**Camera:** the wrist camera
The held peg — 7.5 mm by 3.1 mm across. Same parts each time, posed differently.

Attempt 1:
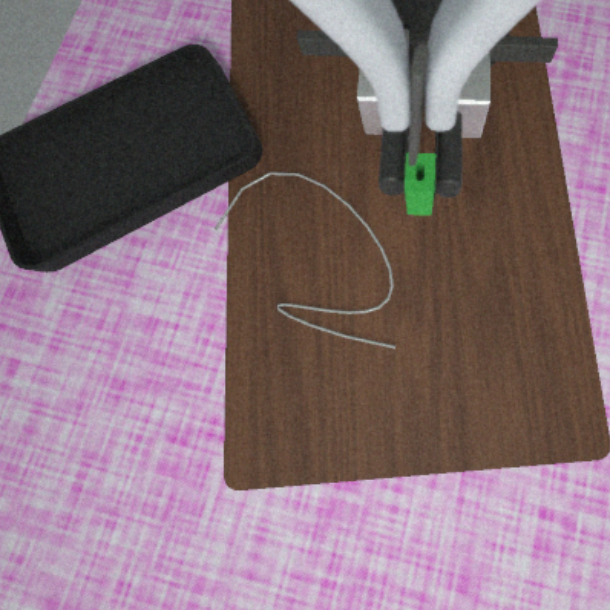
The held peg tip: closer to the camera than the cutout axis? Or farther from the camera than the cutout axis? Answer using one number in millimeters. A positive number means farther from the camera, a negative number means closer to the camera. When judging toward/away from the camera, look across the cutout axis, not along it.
-0.8

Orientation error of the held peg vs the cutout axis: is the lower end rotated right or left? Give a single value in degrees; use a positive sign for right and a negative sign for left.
-2

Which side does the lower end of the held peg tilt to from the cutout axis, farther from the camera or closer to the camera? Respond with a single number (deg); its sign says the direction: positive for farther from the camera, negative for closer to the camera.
6

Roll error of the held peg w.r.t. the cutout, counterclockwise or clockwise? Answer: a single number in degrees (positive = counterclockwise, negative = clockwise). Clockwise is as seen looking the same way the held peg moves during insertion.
-9

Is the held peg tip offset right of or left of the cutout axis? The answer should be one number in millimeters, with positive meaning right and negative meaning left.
-2.6

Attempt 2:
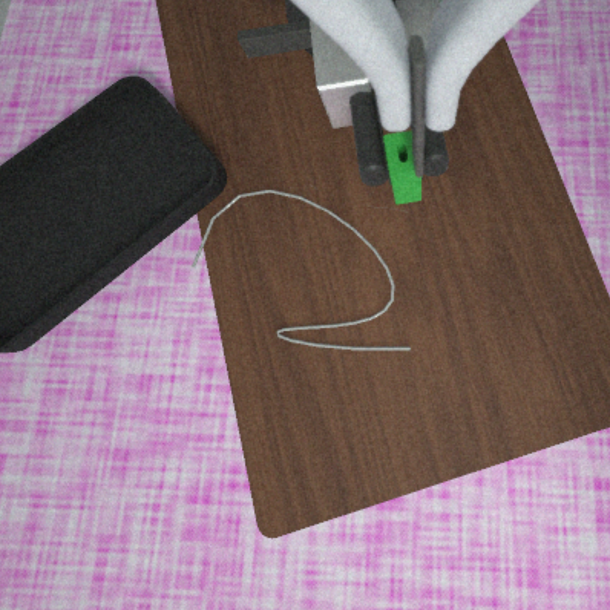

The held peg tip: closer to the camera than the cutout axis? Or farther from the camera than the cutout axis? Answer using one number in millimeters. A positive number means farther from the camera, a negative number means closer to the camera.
-7.6

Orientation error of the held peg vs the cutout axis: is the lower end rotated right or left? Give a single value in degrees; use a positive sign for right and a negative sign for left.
0

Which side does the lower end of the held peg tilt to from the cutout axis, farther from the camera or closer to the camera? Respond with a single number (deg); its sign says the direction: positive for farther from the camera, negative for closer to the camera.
0

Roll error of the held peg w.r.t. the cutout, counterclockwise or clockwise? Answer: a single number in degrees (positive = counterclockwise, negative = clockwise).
0

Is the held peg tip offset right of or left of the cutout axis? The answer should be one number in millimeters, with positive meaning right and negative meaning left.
5.5

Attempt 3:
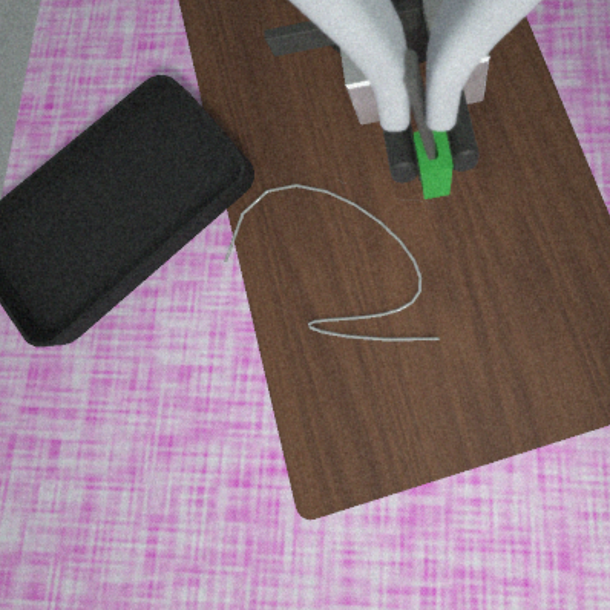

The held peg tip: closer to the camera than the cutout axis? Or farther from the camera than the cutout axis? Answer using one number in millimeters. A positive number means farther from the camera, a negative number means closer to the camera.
-1.7

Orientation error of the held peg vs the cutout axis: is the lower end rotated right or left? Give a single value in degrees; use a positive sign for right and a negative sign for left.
3

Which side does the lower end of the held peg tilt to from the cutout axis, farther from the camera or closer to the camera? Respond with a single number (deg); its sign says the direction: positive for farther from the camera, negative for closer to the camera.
6

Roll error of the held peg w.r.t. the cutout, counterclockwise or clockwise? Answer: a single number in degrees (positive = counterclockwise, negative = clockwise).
-11

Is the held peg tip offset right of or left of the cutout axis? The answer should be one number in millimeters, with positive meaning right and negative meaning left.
-0.6

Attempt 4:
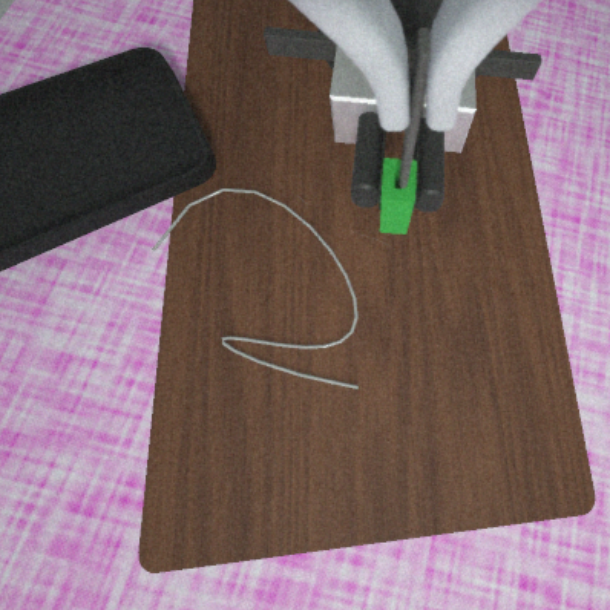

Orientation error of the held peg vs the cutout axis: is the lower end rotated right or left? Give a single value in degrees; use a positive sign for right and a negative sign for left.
0

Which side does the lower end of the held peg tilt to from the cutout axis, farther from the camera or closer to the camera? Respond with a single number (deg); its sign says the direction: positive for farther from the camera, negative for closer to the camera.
0

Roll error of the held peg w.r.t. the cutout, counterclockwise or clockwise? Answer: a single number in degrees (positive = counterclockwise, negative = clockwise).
3

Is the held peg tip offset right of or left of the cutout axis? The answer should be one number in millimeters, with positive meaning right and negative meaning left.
1.4

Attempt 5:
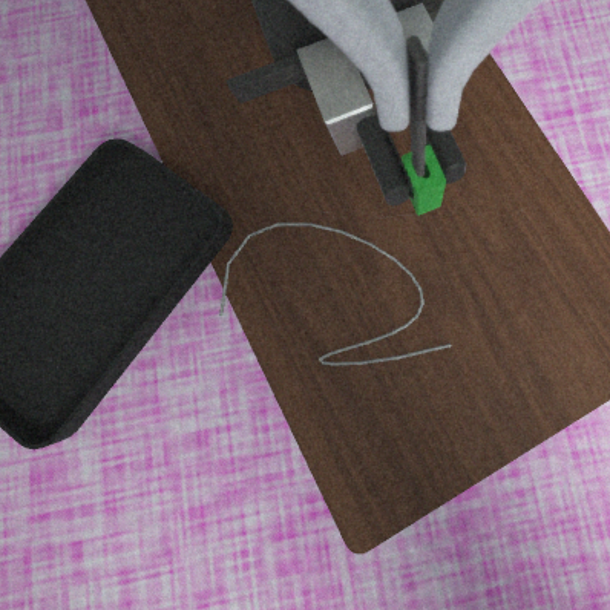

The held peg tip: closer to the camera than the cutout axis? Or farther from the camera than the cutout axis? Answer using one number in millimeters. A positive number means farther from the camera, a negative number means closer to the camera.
-2.4

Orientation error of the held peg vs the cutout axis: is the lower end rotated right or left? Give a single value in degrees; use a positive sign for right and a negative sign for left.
0

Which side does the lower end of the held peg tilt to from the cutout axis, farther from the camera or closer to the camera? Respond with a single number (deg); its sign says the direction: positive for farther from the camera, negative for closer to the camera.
-2

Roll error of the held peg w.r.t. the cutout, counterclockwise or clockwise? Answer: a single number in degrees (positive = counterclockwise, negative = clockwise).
0

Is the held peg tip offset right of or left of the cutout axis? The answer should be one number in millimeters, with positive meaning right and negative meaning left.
-2.2

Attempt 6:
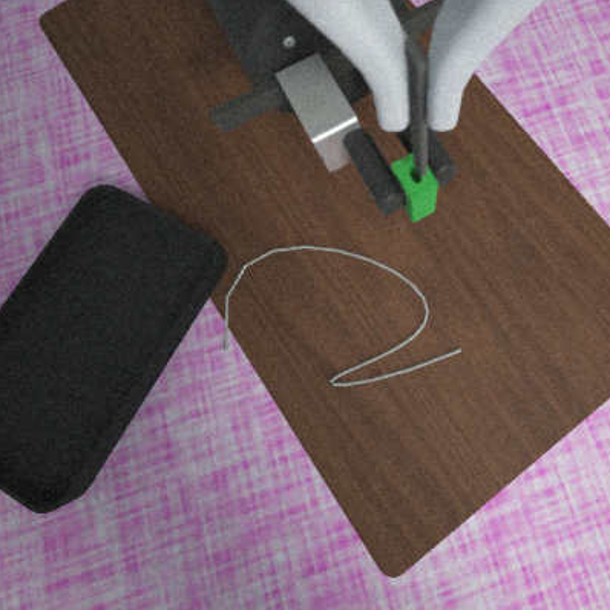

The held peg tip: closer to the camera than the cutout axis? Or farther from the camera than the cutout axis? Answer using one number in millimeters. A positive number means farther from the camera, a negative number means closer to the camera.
-0.9

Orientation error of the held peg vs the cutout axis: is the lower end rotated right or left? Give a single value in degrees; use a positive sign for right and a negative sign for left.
1

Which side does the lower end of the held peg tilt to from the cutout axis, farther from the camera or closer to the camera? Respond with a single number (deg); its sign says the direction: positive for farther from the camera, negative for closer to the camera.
0

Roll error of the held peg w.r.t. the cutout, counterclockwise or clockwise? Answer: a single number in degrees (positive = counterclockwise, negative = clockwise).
-3

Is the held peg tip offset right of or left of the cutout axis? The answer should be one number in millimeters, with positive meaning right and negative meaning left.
2.2
